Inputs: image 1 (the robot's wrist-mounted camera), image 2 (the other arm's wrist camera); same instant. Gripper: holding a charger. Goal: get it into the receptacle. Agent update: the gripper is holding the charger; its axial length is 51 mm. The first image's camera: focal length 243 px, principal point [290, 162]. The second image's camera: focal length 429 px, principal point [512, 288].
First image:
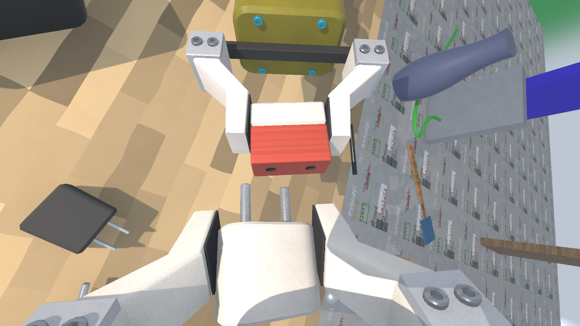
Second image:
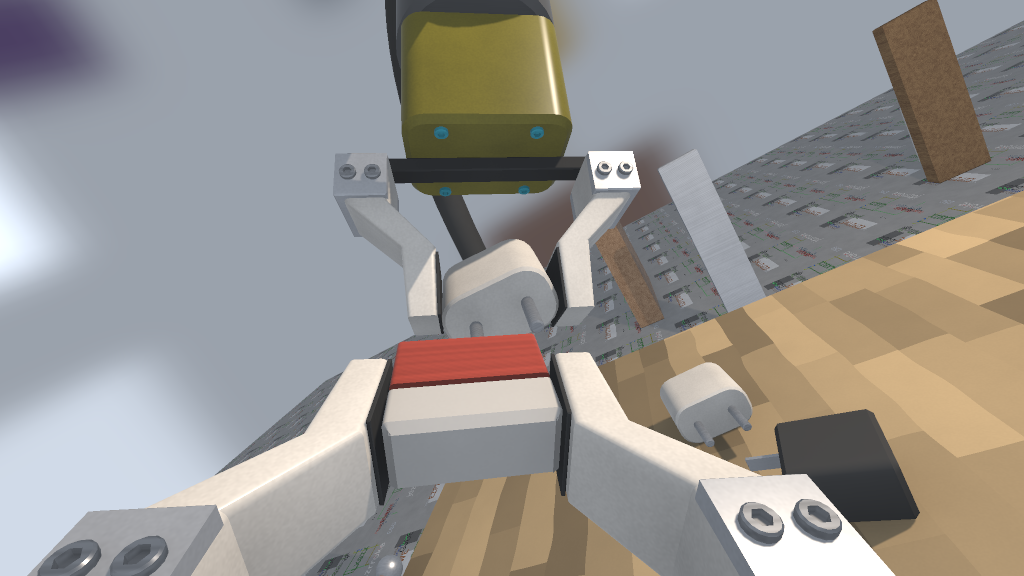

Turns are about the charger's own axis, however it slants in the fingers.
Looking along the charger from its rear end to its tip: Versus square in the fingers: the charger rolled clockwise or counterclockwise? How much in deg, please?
Clockwise, 25°
